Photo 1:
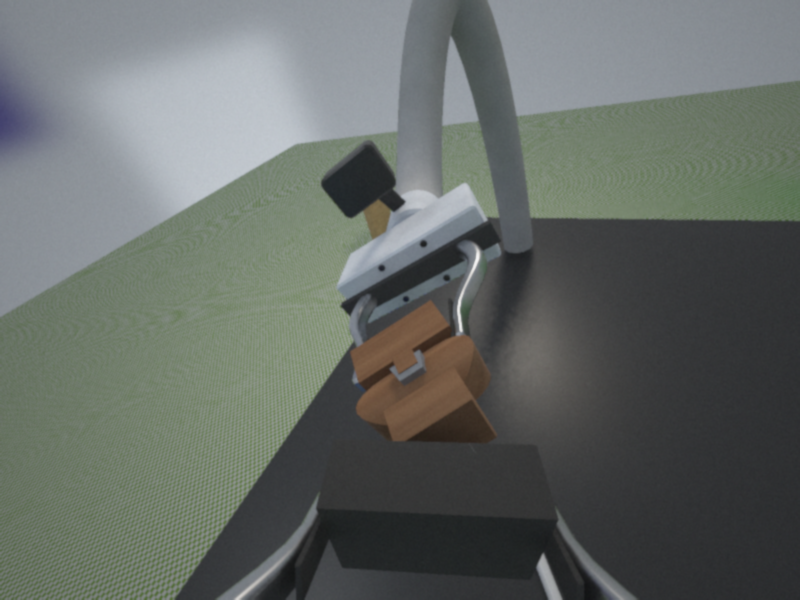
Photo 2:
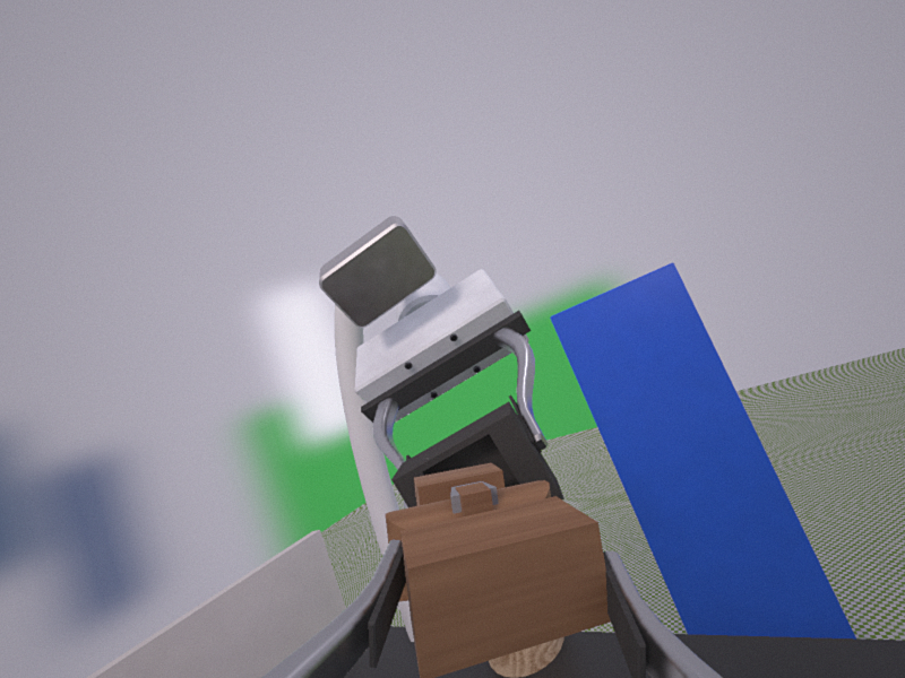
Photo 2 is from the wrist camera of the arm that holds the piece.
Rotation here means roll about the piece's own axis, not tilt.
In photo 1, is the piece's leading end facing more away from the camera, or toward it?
toward
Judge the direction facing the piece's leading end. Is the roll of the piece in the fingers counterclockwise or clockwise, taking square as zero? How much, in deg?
8 deg clockwise
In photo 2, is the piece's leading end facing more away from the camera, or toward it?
away
